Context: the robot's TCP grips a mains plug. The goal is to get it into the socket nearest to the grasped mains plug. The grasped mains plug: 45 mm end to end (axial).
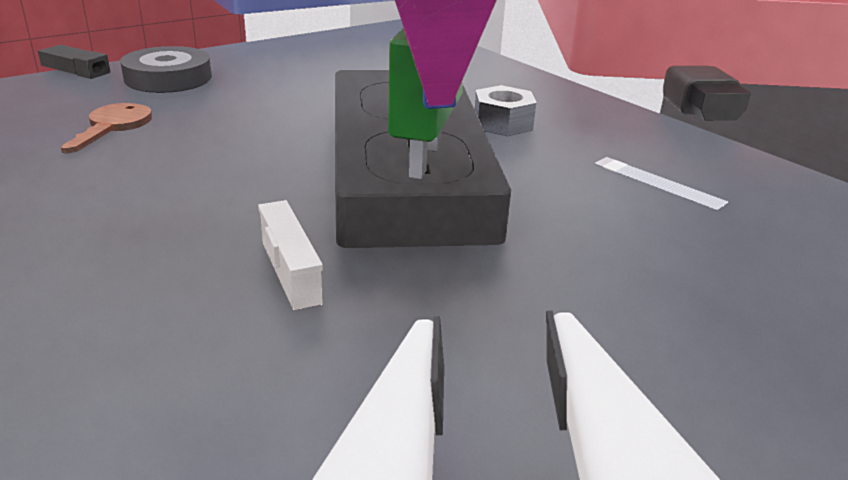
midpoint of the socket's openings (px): x=418, y=155
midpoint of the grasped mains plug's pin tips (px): x=425, y=161
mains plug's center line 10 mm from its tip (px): x=426, y=132
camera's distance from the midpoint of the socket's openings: 25.5 cm
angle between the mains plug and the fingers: 4°
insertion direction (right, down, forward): [-0.04, 0.86, 0.51]
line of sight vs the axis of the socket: 66°
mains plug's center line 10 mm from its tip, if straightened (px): x=426, y=132
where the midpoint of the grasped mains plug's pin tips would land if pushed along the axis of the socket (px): x=424, y=178
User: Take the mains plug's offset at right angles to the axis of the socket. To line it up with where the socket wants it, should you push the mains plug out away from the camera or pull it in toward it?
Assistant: Push out
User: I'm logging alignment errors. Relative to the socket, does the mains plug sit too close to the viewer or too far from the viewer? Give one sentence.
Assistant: It sits too close to the viewer.
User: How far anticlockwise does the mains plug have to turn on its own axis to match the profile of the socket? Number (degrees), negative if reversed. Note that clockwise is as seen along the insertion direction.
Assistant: 19
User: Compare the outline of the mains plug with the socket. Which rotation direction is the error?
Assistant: Clockwise
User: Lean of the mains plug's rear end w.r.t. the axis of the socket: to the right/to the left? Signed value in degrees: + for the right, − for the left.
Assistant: 0
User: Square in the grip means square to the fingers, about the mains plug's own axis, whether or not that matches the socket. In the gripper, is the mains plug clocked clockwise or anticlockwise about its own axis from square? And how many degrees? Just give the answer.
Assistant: 19° clockwise
